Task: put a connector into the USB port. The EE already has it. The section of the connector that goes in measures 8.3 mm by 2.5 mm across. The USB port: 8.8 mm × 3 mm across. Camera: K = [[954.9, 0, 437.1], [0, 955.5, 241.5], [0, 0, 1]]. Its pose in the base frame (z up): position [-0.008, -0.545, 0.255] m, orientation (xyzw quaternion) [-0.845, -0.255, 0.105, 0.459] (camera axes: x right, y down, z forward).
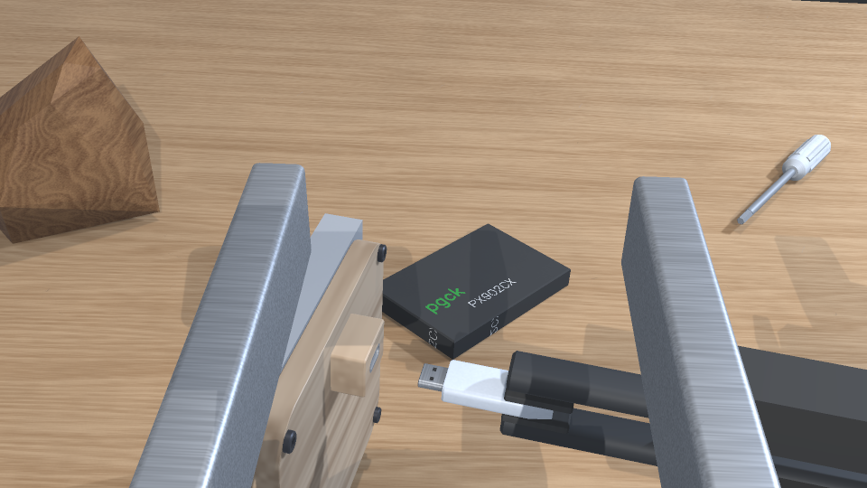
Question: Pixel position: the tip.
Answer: (420, 374)
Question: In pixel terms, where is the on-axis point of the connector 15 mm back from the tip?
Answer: (475, 385)
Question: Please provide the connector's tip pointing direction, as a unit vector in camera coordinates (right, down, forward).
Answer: [-0.97, -0.17, 0.14]
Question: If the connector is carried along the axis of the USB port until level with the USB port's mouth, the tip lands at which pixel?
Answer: (374, 365)
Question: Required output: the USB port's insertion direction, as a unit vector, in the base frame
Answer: [-0.94, -0.33, 0.00]
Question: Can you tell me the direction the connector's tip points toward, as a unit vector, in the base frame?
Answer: [-0.94, -0.34, 0.01]
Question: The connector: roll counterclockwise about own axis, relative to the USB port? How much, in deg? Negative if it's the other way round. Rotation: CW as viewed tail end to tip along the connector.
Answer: 3
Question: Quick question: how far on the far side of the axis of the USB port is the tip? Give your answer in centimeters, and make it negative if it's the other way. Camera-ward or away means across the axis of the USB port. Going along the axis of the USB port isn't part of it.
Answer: 0.1
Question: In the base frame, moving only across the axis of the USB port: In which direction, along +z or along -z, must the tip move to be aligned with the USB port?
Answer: +z
